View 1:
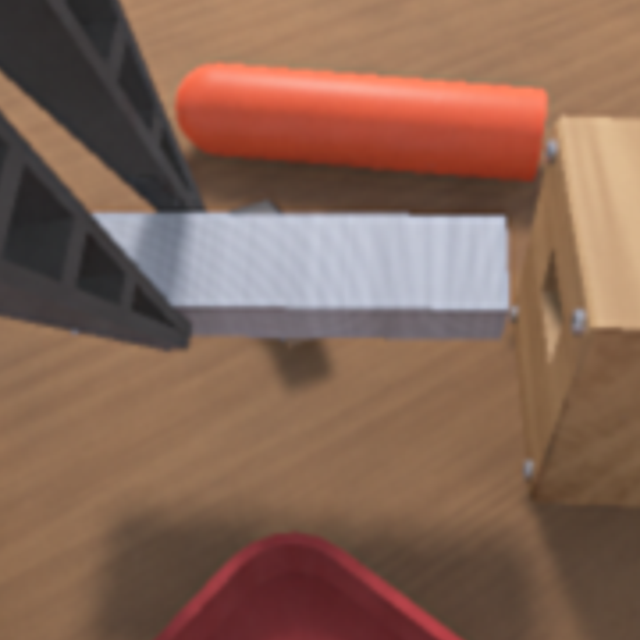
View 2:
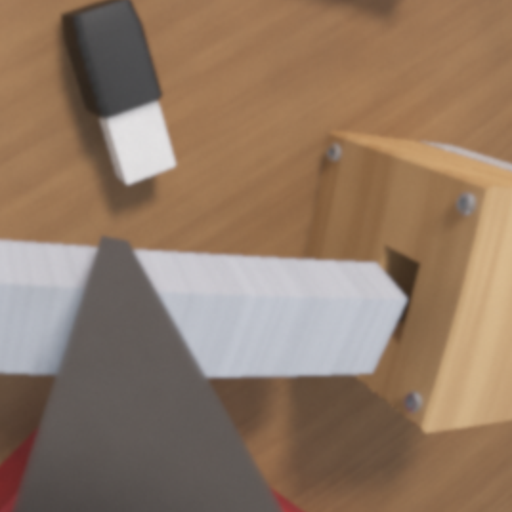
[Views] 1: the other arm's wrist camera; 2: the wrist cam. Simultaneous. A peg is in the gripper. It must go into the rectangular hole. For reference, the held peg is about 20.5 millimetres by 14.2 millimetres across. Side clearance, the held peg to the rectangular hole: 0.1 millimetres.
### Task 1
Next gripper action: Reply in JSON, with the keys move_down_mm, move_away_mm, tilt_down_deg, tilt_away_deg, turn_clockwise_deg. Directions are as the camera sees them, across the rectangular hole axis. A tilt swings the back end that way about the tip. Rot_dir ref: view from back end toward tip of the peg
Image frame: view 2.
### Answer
{"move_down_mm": -5.6, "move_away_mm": 8.1, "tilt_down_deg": 1, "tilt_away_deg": -2, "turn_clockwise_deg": -14}
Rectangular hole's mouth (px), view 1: (551, 304)
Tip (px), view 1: (502, 279)
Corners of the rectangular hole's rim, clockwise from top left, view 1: (552, 245), (563, 320), (549, 363), (540, 290)
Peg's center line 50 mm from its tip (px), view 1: (256, 276)
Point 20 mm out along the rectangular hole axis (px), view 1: (457, 301)
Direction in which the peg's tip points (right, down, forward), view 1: [1.00, 0.01, -0.02]
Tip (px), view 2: (374, 318)
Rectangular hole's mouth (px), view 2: (392, 294)
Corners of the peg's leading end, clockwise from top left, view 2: (376, 263), (406, 299), (371, 373), (345, 335)
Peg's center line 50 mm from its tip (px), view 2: (169, 314)
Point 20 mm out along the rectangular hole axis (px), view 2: (325, 294)
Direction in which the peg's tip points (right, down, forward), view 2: [0.96, 0.09, 0.25]
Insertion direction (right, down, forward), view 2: [0.95, 0.08, 0.29]
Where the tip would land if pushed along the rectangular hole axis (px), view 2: (413, 317)
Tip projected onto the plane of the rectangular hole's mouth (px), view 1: (561, 281)
